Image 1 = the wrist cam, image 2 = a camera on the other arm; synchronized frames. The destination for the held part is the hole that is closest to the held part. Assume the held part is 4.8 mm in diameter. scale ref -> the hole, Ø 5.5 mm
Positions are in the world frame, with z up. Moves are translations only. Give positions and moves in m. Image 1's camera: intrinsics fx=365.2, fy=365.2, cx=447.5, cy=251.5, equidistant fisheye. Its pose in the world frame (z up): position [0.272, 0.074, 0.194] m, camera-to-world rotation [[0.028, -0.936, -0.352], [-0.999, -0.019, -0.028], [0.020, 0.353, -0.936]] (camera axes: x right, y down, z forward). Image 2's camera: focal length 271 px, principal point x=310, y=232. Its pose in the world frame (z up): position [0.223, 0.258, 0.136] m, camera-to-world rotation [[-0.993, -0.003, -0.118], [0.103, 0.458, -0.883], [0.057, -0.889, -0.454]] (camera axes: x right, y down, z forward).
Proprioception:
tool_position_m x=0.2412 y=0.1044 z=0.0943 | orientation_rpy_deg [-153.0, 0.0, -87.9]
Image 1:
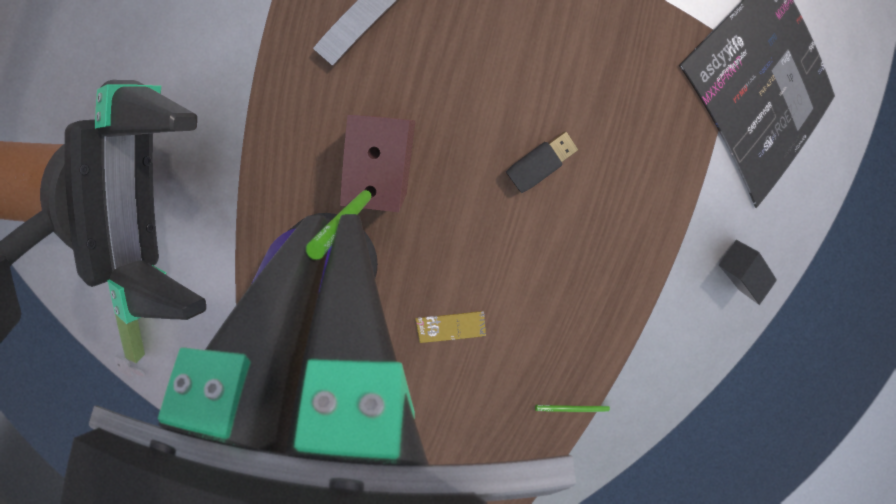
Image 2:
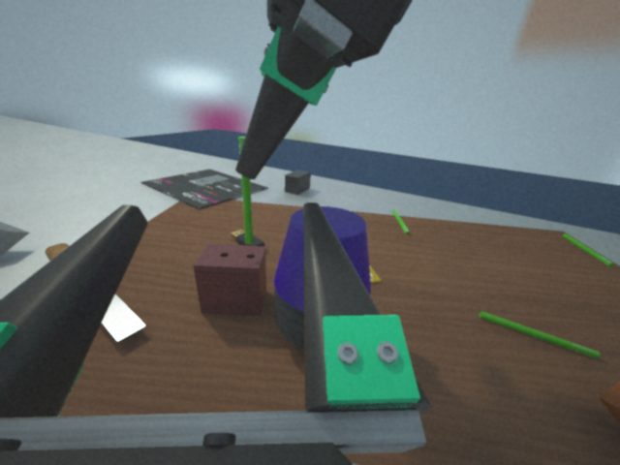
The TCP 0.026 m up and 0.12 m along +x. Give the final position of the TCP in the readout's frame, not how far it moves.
x=0.3612 y=0.1044 z=0.1203
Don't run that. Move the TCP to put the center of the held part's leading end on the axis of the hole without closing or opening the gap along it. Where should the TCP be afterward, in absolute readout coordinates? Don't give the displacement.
x=0.2410 y=0.1044 z=0.0943
